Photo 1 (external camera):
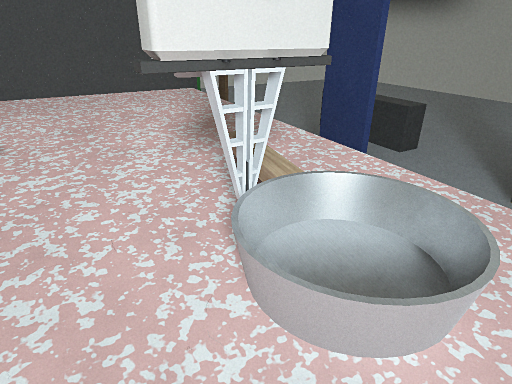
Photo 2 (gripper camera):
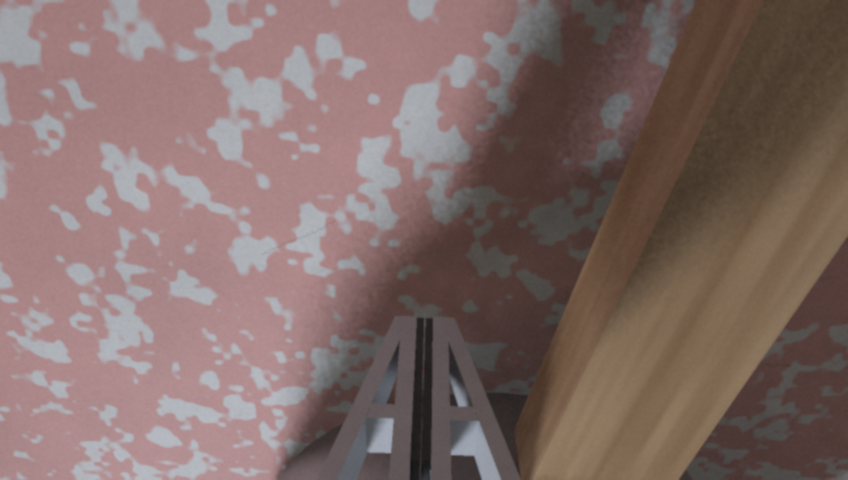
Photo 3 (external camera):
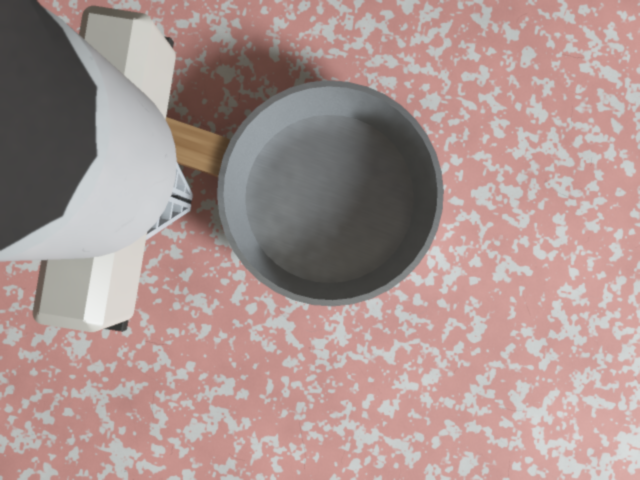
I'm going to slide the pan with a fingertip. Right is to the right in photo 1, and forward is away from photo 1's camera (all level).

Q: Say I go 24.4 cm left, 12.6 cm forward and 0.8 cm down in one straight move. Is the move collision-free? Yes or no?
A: Yes
